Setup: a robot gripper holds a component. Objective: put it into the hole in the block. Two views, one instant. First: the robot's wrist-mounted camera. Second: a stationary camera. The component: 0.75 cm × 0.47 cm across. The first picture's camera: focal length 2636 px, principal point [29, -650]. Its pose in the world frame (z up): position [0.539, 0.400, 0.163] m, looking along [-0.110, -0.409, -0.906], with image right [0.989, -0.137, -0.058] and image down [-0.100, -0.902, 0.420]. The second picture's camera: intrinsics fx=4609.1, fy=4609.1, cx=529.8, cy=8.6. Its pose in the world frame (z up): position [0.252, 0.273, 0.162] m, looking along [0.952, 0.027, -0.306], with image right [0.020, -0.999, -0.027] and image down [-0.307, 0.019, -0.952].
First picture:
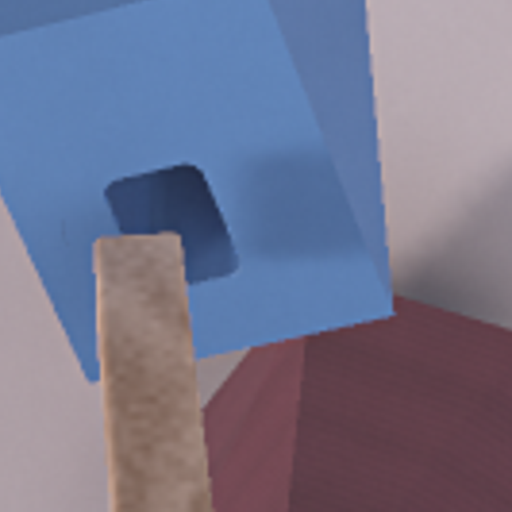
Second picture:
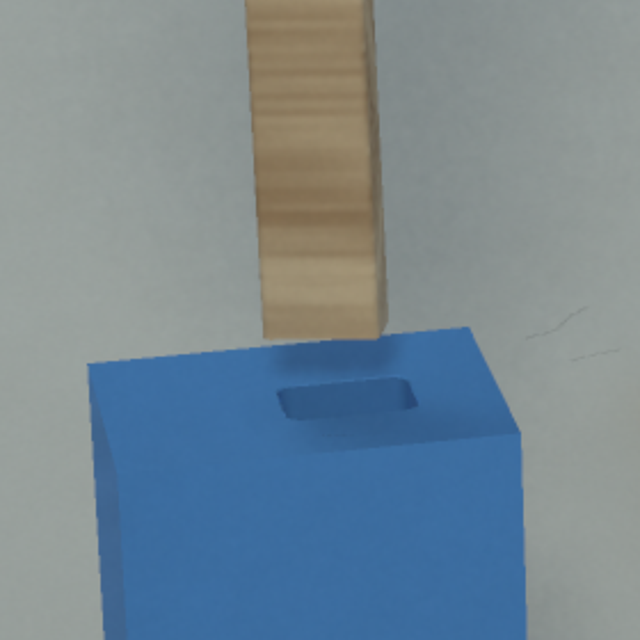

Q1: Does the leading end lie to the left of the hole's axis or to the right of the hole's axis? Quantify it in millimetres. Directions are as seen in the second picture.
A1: Left, 1.2 mm

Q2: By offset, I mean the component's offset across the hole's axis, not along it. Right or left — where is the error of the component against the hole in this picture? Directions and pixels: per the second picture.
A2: Left

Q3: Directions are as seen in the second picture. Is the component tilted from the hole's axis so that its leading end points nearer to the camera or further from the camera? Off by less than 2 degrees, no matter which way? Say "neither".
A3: Nearer

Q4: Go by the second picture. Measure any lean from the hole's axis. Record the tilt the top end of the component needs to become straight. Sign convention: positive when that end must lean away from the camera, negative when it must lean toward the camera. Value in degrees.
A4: -5°

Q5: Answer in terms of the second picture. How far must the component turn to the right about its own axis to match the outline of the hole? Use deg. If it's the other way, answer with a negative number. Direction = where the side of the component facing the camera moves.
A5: 18

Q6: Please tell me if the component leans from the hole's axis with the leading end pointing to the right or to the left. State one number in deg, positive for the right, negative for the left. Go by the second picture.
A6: 0

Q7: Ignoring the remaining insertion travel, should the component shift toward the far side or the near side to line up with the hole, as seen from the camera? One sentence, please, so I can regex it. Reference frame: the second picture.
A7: It should shift toward the far side.

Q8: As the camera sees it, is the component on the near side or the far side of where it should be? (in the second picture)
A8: the near side

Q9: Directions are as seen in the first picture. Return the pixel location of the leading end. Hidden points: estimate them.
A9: [138, 288]

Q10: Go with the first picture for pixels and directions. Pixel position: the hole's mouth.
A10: [173, 229]

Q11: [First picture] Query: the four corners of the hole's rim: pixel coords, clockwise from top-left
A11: [100, 185], [198, 161], [245, 273], [150, 295]

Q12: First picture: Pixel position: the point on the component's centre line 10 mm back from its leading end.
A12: [152, 429]

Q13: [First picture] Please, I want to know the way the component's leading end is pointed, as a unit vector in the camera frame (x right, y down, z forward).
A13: [-0.03, -0.40, 0.92]

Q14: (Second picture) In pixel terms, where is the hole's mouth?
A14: [347, 397]

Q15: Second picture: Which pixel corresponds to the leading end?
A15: [326, 329]

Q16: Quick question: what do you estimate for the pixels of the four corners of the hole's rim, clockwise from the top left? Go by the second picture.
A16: [275, 387], [405, 374], [420, 407], [288, 420]

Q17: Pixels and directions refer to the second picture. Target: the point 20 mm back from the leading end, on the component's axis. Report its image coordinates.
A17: [310, 21]

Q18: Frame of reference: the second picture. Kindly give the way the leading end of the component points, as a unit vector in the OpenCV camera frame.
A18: [0.04, 0.98, 0.22]

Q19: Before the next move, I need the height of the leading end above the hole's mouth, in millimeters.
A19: 5.4 mm

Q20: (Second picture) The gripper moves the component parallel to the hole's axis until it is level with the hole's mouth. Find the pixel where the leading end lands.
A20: [329, 408]

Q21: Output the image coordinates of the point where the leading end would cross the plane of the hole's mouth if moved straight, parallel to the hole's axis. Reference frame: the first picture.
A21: [140, 217]

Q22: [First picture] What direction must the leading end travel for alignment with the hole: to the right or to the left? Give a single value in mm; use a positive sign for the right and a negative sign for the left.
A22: 1.9

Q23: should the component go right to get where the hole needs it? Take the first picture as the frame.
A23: yes
